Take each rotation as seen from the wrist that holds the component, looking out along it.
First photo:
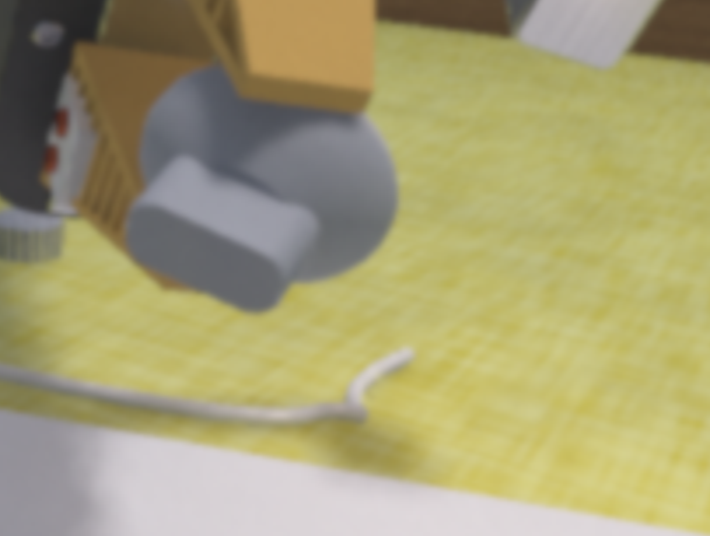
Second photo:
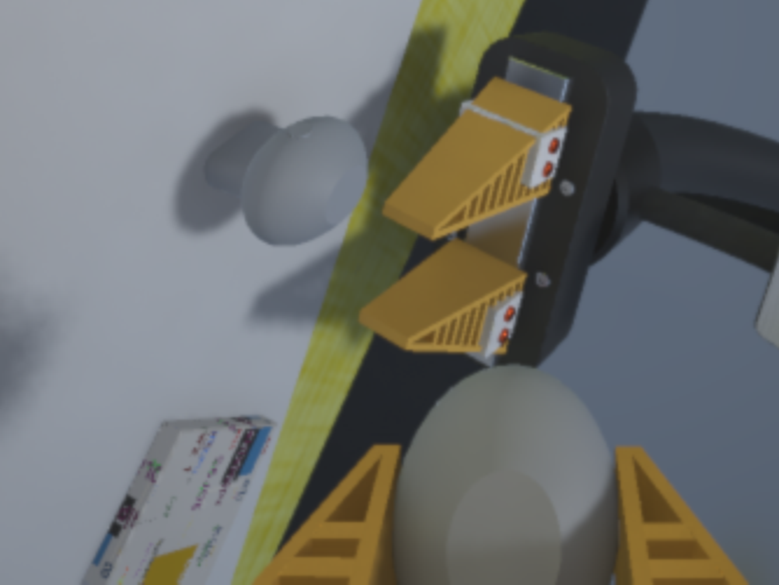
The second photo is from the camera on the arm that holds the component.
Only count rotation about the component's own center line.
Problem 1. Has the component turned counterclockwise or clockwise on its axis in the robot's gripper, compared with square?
clockwise
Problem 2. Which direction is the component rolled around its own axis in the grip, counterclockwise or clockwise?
clockwise
